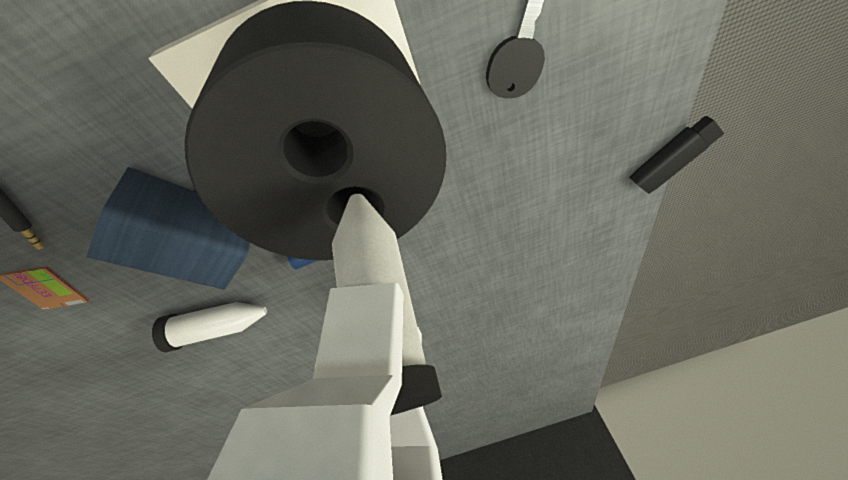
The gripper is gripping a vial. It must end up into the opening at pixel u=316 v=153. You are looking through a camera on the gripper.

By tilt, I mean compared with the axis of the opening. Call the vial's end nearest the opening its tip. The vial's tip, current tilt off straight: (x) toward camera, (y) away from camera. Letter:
x
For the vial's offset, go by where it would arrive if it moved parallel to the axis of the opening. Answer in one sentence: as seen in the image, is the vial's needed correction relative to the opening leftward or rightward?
Its needed correction is leftward.
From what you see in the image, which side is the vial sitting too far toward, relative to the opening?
The right
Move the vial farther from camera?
No
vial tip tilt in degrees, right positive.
-1.6
